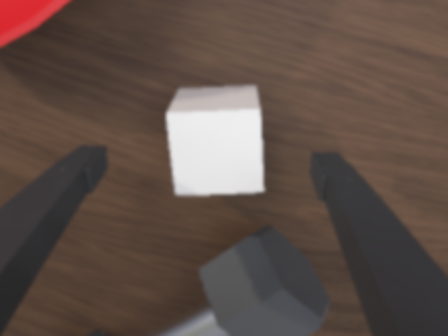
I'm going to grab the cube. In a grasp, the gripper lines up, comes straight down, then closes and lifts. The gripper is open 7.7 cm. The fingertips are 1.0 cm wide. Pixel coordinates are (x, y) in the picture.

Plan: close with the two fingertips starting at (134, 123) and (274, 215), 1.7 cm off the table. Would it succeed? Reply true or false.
false
